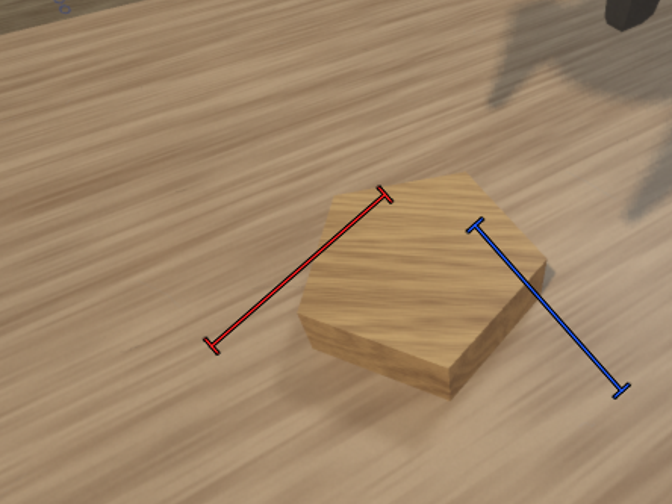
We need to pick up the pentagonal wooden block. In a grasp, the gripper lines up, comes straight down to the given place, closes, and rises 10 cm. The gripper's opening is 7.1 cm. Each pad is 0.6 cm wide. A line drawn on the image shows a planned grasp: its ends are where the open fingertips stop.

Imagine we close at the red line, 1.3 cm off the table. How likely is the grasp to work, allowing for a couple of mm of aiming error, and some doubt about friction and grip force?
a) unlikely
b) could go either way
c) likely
a
